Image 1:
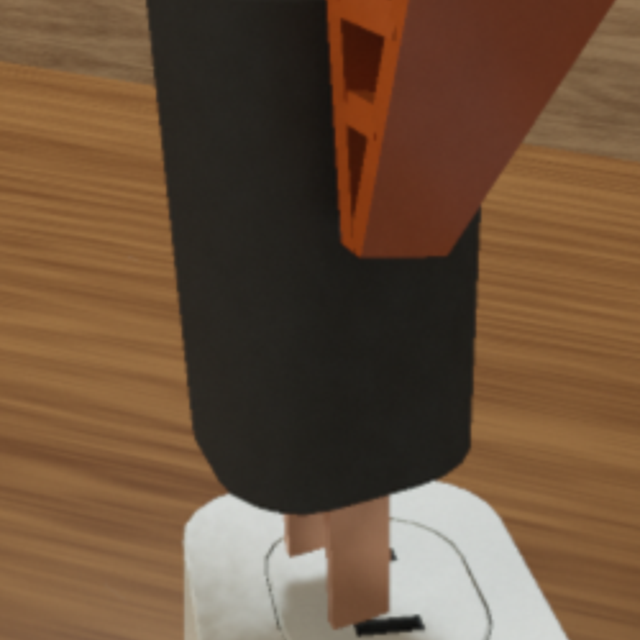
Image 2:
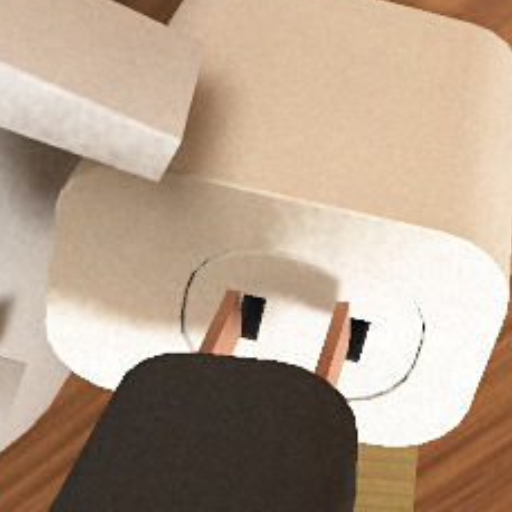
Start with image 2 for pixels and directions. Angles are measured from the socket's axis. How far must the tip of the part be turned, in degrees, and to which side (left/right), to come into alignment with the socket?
3.2 degrees, left
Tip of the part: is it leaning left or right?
Right.
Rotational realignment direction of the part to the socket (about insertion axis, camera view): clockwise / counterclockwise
clockwise
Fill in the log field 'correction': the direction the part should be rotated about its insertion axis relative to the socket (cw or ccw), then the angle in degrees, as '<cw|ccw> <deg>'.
cw 11.3
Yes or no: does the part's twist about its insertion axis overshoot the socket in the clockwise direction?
No
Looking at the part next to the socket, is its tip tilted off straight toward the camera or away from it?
Its tip is tilted off away from the camera.
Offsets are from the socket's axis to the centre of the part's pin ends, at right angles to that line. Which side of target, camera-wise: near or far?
Near.
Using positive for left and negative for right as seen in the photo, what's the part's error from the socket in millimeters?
+1.9 mm
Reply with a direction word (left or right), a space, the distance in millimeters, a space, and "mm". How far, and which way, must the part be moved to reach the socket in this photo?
right 1.9 mm
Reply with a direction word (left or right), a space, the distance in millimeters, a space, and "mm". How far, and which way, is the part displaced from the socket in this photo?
left 1.9 mm
